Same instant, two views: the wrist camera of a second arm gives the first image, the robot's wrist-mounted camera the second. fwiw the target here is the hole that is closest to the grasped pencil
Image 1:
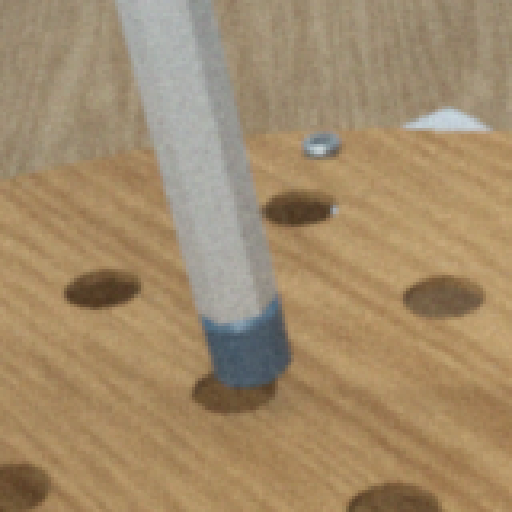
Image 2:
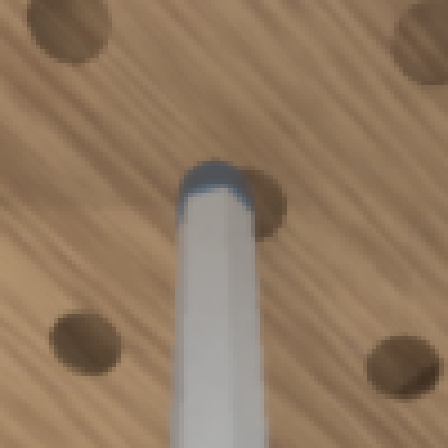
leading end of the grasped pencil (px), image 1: (254, 370)
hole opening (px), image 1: (234, 389)
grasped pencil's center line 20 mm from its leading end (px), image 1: (220, 230)
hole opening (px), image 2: (246, 205)
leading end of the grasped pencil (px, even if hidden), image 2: (214, 193)
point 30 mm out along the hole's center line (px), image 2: (219, 305)
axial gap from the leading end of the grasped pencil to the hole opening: 5.7 mm
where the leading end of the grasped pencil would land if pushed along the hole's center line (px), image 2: (220, 176)
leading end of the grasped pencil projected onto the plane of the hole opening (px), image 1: (257, 408)

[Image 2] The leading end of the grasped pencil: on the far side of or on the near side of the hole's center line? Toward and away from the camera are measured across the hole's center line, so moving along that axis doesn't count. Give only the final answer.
near side

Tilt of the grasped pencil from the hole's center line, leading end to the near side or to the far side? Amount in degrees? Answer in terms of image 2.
far side, 4 degrees

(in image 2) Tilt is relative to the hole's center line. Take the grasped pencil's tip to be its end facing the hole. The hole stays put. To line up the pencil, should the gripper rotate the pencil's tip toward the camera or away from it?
Rotate the tip 4° toward the camera.

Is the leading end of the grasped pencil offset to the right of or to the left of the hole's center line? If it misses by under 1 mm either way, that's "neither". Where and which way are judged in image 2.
left

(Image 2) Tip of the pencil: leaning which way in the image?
Left

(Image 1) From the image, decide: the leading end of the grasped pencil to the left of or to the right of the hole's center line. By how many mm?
right, 2.7 mm

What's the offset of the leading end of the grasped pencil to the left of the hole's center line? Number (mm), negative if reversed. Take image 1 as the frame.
-2.7
